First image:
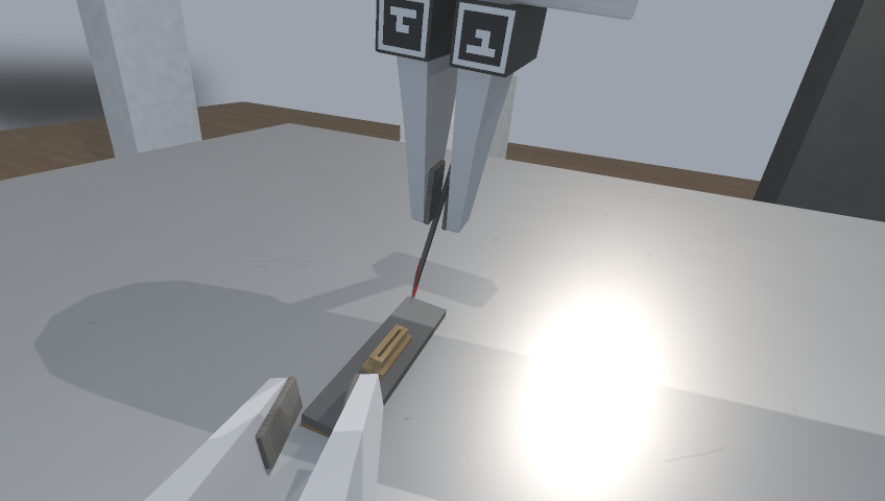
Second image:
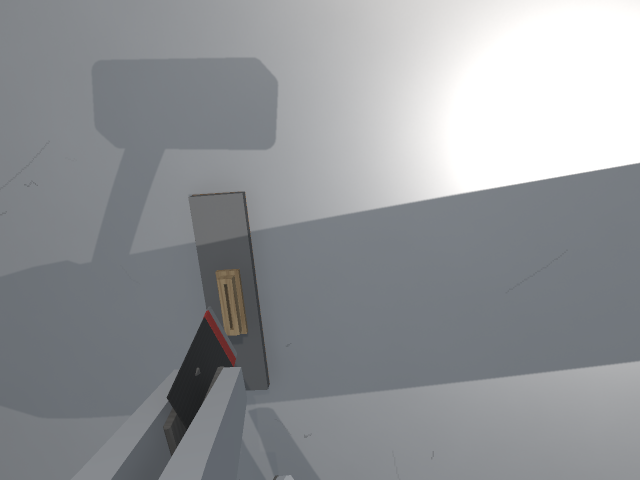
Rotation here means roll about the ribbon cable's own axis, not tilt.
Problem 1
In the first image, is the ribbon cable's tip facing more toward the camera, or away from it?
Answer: Away
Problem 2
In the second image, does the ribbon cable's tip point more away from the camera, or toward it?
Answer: Away
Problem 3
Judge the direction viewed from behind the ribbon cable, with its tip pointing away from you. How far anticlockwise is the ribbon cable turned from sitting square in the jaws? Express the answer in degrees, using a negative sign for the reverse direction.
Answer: 20
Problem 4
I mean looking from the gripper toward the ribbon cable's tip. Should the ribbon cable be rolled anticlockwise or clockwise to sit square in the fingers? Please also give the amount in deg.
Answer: Clockwise, 20°
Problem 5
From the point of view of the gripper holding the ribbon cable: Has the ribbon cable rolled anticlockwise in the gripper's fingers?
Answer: Yes
